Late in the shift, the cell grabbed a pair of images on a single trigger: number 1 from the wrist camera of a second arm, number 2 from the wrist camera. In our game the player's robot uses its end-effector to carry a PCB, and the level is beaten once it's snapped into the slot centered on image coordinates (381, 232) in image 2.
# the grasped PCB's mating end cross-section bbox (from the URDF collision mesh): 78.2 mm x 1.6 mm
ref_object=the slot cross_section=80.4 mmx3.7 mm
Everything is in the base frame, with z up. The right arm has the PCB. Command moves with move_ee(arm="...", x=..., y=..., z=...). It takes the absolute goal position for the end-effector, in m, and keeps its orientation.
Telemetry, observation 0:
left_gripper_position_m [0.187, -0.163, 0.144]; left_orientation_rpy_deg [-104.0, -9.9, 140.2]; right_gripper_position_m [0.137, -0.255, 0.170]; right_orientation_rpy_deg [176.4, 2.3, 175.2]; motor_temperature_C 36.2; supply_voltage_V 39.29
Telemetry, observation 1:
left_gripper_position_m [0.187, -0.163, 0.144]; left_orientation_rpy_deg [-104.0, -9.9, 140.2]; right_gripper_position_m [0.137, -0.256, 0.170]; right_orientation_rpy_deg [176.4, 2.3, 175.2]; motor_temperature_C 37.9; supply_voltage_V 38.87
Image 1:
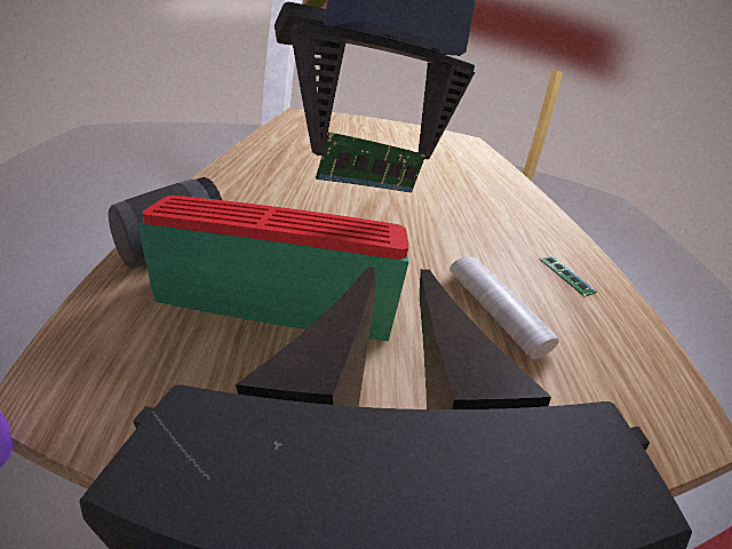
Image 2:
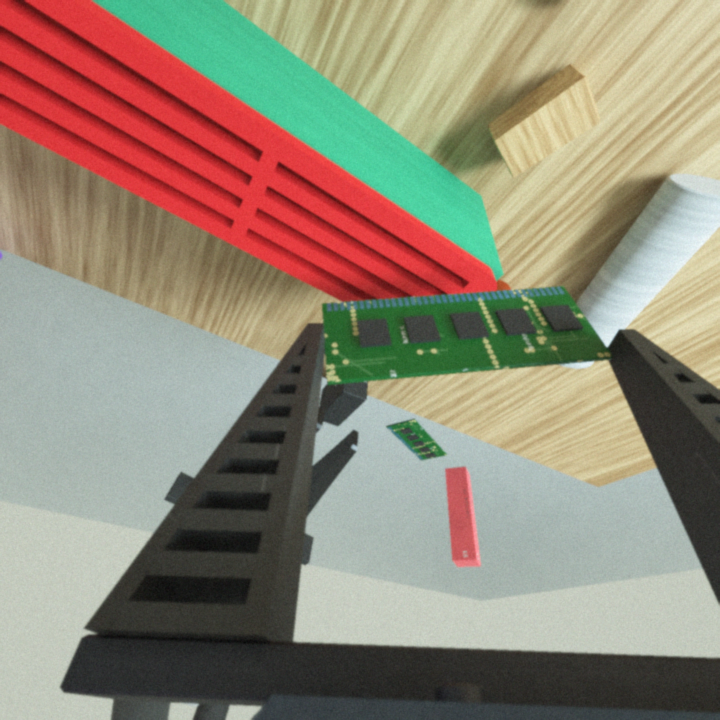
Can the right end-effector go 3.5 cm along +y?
move_ee(arm="right", x=0.137, y=-0.221, z=0.170)
